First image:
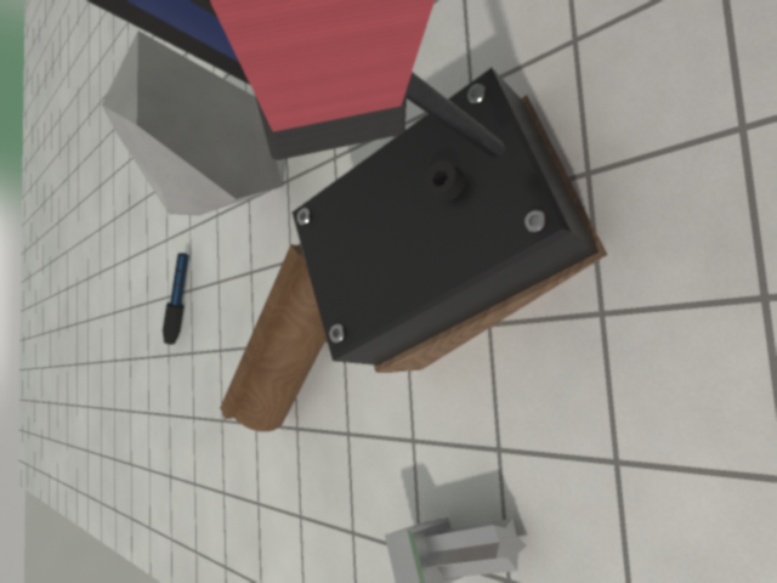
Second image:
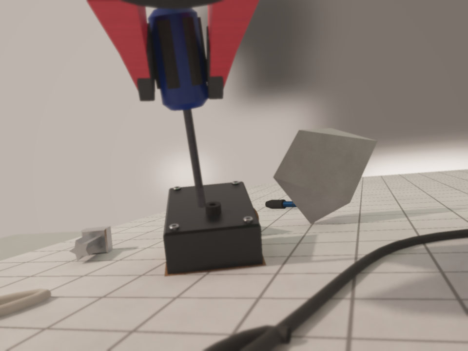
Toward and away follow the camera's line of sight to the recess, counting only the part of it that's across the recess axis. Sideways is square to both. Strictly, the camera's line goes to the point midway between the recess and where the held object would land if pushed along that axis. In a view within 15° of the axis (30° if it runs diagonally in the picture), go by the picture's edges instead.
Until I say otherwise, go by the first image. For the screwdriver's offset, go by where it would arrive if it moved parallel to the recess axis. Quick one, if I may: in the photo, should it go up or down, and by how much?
Down, 12.3 mm
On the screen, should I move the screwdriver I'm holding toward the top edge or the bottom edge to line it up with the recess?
bottom
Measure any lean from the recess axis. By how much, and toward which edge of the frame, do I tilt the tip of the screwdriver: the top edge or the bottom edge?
2° toward the bottom edge
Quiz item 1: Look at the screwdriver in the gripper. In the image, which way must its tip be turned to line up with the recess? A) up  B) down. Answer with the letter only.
B
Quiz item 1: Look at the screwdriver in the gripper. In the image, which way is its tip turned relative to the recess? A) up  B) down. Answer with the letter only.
A
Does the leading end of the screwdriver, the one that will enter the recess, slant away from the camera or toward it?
away
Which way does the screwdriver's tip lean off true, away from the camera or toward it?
Away
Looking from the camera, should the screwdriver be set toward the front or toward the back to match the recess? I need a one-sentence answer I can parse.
It should be set toward the back.
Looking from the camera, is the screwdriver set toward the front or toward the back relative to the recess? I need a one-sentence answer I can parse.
It is set toward the front.
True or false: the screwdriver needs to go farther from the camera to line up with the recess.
True
